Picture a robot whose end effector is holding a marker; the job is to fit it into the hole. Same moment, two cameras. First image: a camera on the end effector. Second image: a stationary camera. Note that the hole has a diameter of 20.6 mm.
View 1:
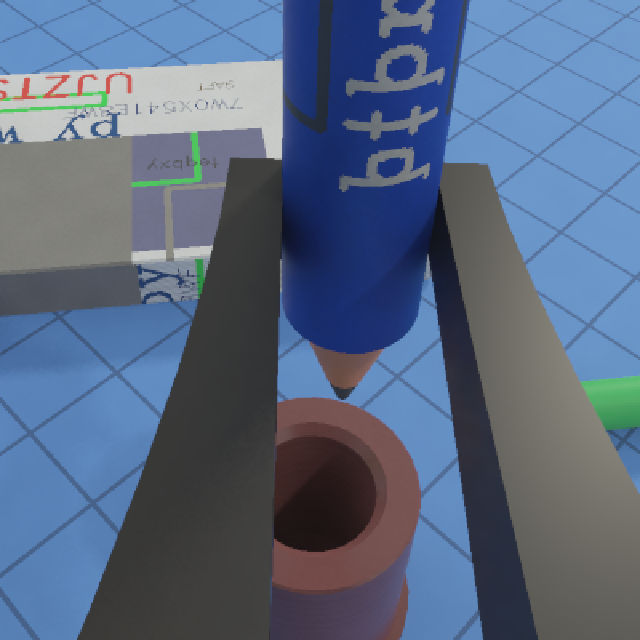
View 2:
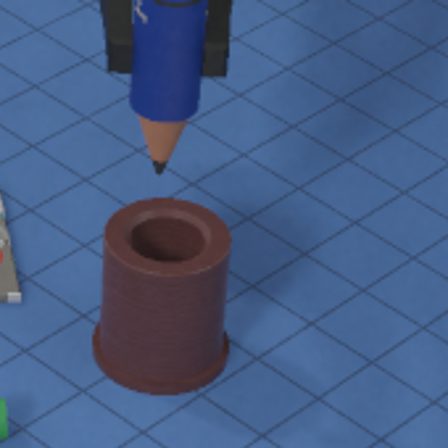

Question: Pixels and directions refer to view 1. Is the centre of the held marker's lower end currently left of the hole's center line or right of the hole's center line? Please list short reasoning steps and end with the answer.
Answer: Bottom at [342, 394], hole at [313, 485]
Gap along the axis ≈ 21.9 mm
Pushed straight in, it lands at [334, 473]
Its miss has a component of 19.6 px right
Scale that way ≈ 6.15 px/mm
Offset = 19.6 / 6.15 = 3.2 mm
=> Right
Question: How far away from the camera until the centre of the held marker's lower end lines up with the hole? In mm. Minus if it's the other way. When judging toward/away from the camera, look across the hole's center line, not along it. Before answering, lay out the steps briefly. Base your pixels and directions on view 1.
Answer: View 1: bottom at [342, 394], hole at [313, 485]
View 2: bottom at [159, 172], hole at [167, 235]
Let g be the gap along the axis, d the offset away from view 1's camera, and s the offset to the right in view 1
s ≈ 3.2 mm
In view 1 it looks 13.1 mm out along the axis: 0.49 g + 0.87 d - 0.02 s = 13.1
In view 2 it looks 16.0 mm out along the axis: 0.8 g - 0.6 d + 0.03 s = 16.0
Solving: g = 22.0 mm, d = 2.8 mm
=> -2.8
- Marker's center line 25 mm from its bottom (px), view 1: [351, 281]
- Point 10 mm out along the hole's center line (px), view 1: [316, 452]
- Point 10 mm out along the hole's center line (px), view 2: [169, 205]
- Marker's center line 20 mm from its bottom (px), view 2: [163, 108]
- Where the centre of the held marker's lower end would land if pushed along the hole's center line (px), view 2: [155, 240]
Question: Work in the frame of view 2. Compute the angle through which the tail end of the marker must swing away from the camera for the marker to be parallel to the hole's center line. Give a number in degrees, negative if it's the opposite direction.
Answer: 0
